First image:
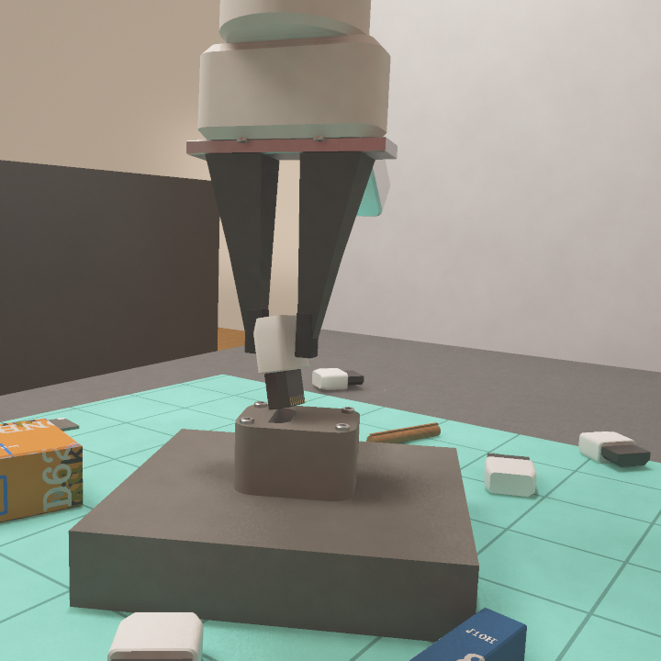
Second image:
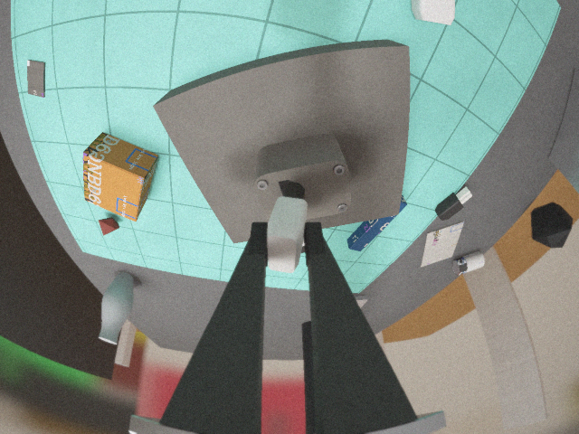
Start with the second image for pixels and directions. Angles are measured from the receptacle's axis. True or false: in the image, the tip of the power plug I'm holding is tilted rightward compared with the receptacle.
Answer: True
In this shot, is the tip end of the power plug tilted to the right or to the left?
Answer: It's tilted to the right.
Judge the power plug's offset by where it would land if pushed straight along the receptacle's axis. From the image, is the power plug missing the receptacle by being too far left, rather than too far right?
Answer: No
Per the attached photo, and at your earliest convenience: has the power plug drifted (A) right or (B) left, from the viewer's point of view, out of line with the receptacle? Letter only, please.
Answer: A
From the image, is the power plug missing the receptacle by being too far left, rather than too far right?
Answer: No
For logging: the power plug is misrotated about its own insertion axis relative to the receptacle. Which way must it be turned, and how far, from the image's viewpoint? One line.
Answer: counterclockwise 13.8 degrees
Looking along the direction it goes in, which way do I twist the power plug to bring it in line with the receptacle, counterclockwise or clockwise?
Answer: Twist it 13.8° counterclockwise.
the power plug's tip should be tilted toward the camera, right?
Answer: yes
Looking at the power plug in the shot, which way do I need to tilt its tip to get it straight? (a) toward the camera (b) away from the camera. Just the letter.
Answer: a
